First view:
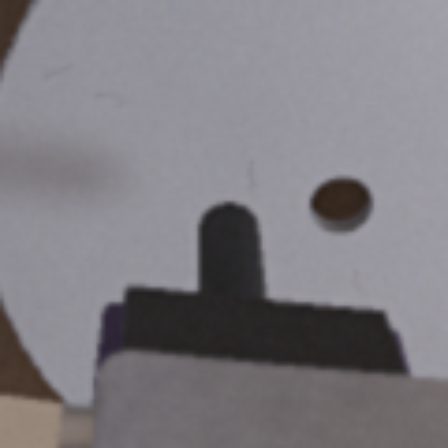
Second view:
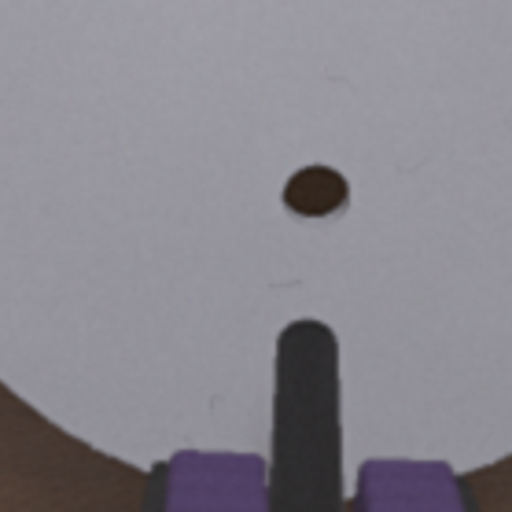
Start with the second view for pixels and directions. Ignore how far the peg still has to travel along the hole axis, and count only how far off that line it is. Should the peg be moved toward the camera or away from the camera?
toward the camera
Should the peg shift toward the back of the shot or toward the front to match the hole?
Toward the front
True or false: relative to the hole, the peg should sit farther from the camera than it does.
False
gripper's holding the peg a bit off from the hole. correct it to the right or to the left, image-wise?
to the right
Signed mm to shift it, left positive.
-3.6 mm
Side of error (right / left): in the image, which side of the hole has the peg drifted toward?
Left
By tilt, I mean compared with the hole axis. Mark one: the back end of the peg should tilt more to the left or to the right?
right
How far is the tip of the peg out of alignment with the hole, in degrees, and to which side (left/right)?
4 degrees, right
